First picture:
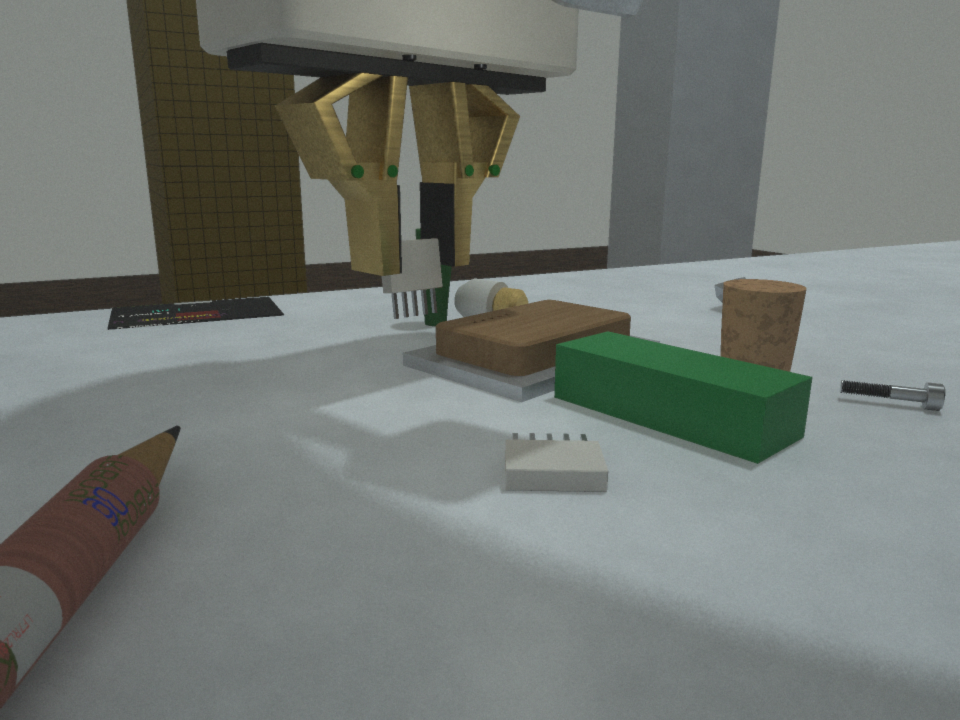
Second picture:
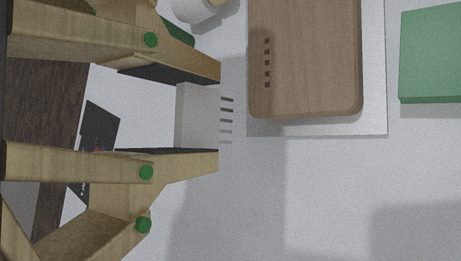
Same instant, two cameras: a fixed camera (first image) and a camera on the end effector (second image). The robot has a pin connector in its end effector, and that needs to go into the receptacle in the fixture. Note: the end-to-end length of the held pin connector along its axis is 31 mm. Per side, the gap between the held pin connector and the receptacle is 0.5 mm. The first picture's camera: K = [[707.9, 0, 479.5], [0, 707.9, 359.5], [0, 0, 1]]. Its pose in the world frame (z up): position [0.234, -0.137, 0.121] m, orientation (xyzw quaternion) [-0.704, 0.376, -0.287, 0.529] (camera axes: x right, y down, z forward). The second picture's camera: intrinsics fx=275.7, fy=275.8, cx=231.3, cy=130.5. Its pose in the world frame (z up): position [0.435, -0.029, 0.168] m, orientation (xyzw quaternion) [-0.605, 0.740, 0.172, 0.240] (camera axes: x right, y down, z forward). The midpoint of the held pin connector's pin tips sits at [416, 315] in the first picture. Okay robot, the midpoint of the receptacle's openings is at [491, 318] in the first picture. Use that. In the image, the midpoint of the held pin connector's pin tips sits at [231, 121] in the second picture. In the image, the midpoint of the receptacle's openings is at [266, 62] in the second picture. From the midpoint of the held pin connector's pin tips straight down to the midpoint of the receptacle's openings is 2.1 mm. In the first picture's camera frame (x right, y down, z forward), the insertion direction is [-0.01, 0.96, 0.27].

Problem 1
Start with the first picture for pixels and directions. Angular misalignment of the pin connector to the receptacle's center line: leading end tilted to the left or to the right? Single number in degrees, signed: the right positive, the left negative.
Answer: +5
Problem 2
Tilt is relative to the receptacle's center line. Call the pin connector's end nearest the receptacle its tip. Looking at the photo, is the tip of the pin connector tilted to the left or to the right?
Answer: To the right.
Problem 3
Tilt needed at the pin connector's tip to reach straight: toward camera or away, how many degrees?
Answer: Away, 8°
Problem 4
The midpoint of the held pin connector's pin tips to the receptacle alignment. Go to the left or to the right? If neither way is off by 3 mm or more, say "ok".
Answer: right
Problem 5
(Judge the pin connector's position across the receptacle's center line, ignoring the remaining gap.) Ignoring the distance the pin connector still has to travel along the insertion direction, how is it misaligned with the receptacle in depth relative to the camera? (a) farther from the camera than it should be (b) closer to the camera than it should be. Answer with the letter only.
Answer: b
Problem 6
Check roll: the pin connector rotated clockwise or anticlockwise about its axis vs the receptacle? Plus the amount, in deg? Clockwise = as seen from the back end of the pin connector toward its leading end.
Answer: clockwise, 2°
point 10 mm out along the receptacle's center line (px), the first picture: [491, 294]
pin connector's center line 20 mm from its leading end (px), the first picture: [411, 267]
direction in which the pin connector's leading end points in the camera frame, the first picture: [0.09, 0.99, 0.14]
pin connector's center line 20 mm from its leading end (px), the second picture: [199, 117]
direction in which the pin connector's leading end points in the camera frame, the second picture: [0.69, 0.06, 0.72]
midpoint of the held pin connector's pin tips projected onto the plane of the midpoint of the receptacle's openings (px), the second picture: [234, 121]
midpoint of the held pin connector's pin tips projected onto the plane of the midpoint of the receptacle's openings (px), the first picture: [416, 320]
